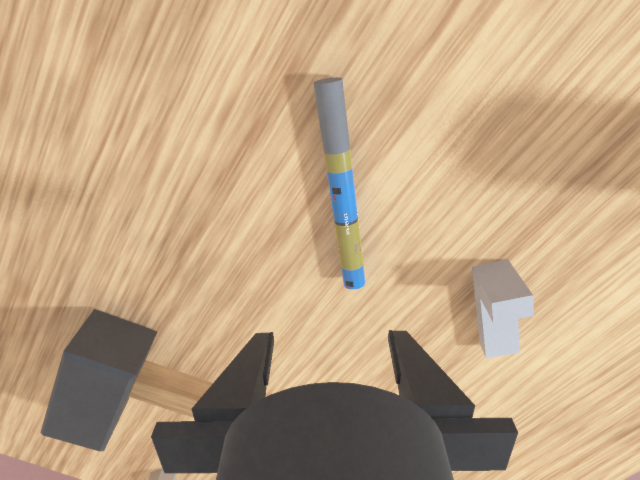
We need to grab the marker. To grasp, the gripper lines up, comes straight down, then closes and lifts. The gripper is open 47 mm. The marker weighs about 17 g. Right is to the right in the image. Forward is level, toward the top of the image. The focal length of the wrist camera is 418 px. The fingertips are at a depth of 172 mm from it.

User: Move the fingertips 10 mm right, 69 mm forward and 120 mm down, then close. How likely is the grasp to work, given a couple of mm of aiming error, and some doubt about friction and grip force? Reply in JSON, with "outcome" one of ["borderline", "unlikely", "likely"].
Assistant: {"outcome": "likely"}
